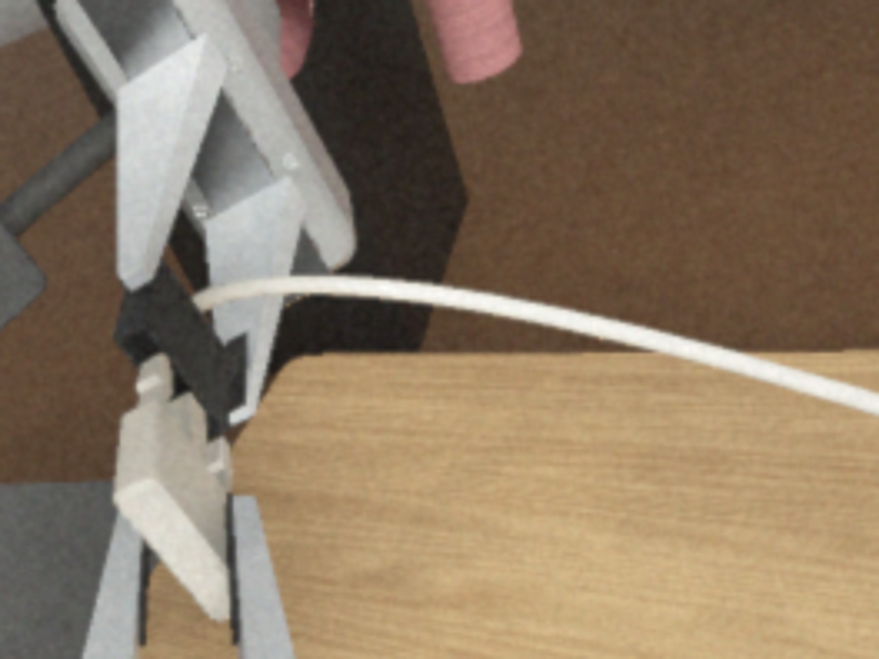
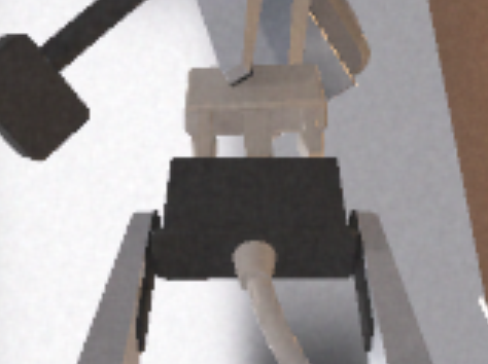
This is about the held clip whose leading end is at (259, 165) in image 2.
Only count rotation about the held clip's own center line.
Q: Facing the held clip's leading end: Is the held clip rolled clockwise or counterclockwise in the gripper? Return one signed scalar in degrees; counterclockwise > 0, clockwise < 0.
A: -31
